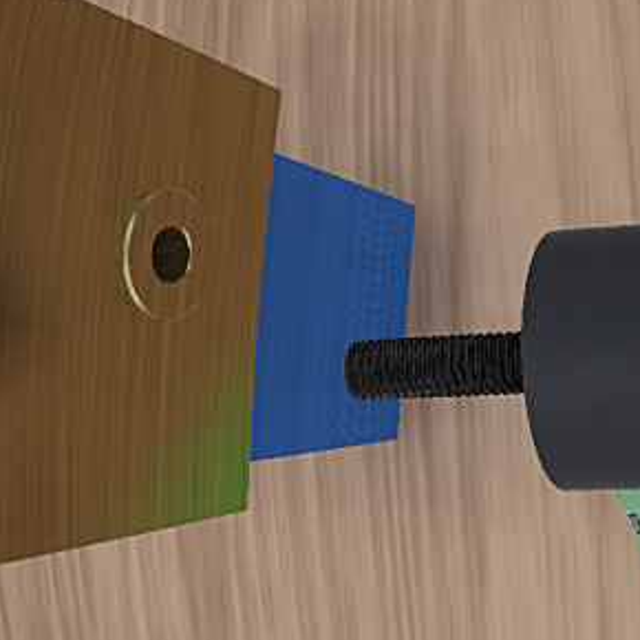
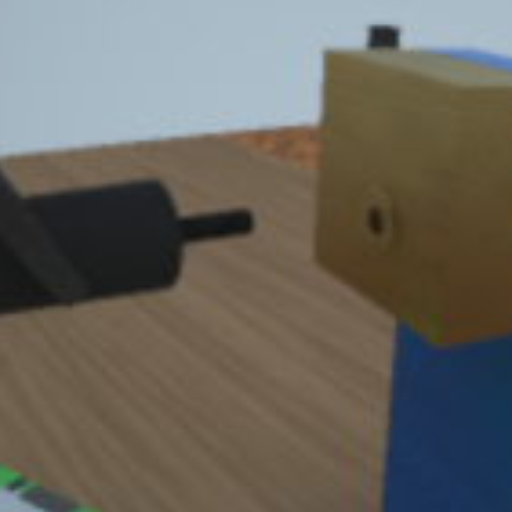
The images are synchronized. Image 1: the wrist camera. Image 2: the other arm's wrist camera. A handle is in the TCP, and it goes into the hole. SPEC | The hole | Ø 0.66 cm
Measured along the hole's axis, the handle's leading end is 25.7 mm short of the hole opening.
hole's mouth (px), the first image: (172, 254)
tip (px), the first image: (357, 370)
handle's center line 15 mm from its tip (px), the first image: (497, 363)
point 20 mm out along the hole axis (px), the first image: (316, 257)
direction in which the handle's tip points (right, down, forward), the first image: [-0.95, 0.04, 0.32]
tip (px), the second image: (248, 221)
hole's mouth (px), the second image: (375, 222)
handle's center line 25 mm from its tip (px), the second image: (143, 236)
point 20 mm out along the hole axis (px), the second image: (293, 231)
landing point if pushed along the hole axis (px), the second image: (350, 210)
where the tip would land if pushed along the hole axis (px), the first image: (167, 352)
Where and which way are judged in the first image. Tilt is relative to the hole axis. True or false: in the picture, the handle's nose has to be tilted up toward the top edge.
True
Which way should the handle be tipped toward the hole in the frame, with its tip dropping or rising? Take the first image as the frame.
rising
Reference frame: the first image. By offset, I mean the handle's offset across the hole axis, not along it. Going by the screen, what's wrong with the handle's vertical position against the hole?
It's low
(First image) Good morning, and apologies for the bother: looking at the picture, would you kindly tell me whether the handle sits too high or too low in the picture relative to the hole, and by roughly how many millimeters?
Too low, by 11.1 mm
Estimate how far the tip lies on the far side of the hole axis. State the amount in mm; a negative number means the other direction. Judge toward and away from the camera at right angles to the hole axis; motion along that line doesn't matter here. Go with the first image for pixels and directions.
0.1
